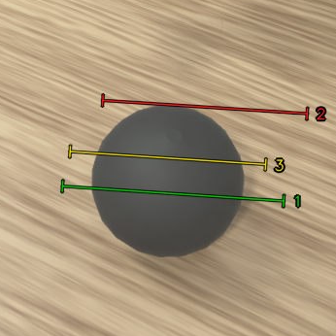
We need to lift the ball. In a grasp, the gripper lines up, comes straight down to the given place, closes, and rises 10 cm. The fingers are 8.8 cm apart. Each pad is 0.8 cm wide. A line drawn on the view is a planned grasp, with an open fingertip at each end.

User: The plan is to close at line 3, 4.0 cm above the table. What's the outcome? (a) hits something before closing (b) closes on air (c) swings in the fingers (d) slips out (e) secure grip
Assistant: e
